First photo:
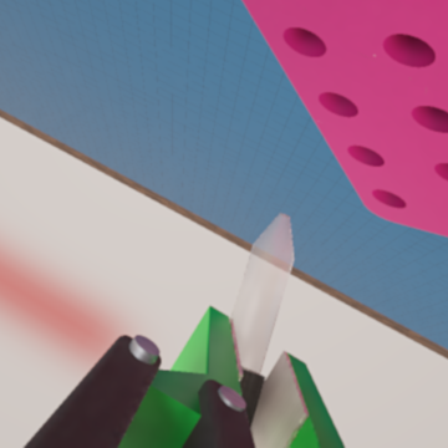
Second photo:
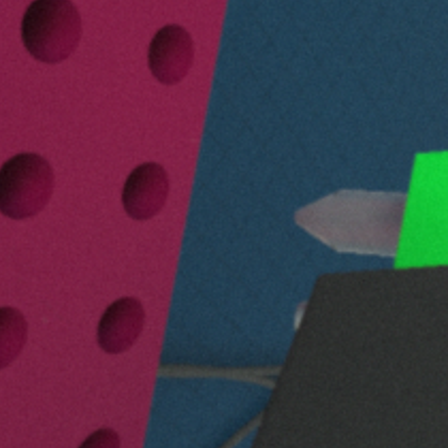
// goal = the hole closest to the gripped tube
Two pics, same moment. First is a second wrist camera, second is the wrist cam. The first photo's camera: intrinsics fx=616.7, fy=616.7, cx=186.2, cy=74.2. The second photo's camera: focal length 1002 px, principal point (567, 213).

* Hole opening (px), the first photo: (338, 104)
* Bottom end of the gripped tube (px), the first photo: (284, 215)
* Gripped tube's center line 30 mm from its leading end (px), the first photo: (244, 346)
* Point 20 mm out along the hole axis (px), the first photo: (306, 172)
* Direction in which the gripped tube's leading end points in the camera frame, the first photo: [0.34, -0.88, 0.34]
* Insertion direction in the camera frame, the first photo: [0.47, -0.78, 0.41]
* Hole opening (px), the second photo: (146, 191)
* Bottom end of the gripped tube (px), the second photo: (299, 217)
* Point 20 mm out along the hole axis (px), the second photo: (236, 217)
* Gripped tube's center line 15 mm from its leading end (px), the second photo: (374, 222)
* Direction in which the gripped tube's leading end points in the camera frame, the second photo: [-0.90, -0.06, 0.43]
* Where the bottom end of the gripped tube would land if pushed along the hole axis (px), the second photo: (158, 177)
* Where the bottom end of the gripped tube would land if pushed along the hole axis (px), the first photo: (333, 109)
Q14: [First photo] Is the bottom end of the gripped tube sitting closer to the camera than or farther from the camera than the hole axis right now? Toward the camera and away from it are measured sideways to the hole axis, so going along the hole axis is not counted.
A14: Farther
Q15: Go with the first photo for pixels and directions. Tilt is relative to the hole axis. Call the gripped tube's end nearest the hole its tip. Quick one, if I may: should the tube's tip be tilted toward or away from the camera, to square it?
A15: Away
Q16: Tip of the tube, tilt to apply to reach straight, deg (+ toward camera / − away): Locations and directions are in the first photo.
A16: -6.4°
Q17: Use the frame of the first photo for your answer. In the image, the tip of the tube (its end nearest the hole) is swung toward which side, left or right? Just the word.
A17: left
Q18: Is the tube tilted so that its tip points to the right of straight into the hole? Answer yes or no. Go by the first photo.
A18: no
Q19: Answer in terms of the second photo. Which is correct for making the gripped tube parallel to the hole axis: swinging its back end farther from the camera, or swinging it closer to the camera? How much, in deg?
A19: Farther, 5.0°
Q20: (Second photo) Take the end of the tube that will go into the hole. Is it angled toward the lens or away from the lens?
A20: Away from the lens
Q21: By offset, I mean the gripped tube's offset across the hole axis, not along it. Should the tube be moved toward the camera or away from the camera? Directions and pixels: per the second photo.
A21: toward the camera
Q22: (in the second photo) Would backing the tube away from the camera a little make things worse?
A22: Yes
